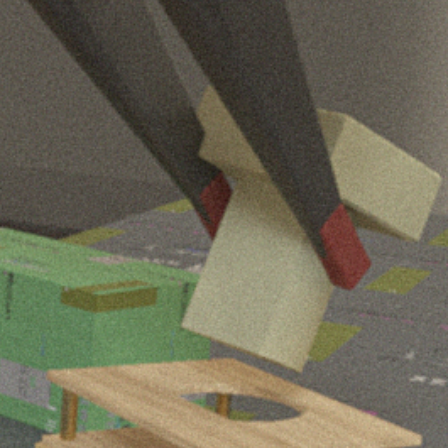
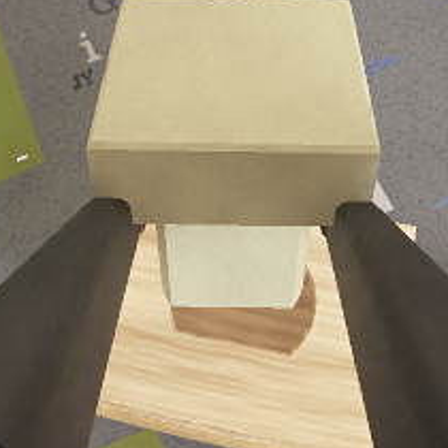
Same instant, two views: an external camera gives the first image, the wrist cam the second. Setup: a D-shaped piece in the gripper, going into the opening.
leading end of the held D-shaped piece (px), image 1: (240, 349)
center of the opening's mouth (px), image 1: (234, 401)
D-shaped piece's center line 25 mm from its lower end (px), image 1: (272, 268)
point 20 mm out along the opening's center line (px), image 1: (240, 333)
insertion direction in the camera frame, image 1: [-0.07, 0.98, 0.18]
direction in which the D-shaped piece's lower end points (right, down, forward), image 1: [-0.37, 0.93, -0.04]
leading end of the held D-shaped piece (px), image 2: (232, 274)
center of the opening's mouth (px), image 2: (241, 299)
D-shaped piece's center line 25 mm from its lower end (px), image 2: (233, 208)
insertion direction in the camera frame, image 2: [0.02, 0.48, 0.88]
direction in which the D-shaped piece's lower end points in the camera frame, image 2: [-0.04, 0.76, 0.65]
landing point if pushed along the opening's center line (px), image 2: (235, 290)
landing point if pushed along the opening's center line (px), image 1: (235, 399)
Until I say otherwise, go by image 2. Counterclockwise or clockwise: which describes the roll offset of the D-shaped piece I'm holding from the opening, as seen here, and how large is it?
Counterclockwise, 13°.
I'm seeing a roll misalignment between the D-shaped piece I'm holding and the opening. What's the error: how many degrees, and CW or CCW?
13° CCW
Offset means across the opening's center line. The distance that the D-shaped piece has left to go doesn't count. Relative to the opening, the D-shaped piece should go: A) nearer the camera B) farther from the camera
A
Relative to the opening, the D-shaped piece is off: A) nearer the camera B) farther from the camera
B
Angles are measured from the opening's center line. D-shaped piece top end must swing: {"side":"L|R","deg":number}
{"side":"L","deg":6}
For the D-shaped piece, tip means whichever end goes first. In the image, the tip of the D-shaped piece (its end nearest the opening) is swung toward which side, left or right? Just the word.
left
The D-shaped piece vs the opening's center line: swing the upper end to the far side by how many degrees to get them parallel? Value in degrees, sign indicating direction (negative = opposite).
-20
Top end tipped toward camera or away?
away
